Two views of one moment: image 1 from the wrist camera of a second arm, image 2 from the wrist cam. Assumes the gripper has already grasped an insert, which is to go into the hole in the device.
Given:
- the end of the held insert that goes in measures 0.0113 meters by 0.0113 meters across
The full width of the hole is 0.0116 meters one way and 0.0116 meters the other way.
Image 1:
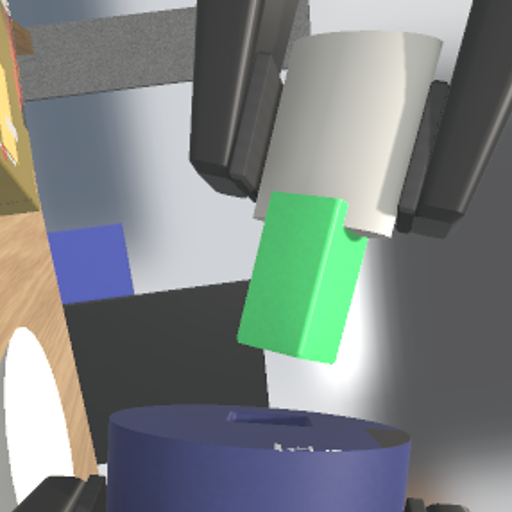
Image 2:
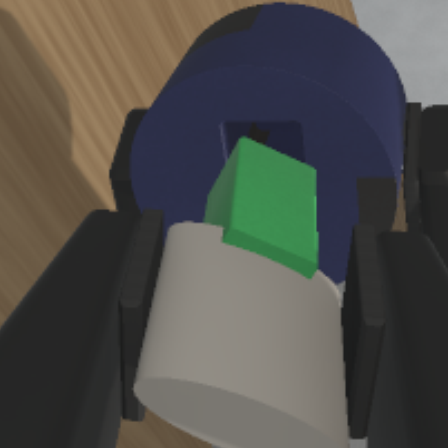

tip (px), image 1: [285, 353]
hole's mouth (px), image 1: [269, 418]
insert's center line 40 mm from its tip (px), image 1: [357, 68]
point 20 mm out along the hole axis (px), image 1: [279, 280]
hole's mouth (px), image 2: [264, 156]
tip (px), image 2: [260, 182]
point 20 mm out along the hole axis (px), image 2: [232, 236]
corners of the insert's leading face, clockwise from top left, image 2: [242, 135], [314, 167], [278, 225], [209, 195]
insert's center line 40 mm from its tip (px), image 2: [245, 401]
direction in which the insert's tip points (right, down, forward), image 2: [0.07, -0.51, 0.85]
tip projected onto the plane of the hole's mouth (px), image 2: [274, 146]
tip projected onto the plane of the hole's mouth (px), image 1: [280, 417]
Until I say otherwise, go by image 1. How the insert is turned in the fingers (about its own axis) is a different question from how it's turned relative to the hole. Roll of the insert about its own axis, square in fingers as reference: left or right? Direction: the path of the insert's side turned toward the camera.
left
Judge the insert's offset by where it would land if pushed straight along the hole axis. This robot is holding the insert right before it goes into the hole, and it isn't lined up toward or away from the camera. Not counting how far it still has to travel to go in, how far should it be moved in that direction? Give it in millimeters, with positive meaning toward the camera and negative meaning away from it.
+2 mm
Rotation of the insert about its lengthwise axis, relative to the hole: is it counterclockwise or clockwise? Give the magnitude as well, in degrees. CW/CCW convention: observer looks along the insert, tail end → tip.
clockwise, 32.9°
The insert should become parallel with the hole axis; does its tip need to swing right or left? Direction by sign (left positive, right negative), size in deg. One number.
-9.7
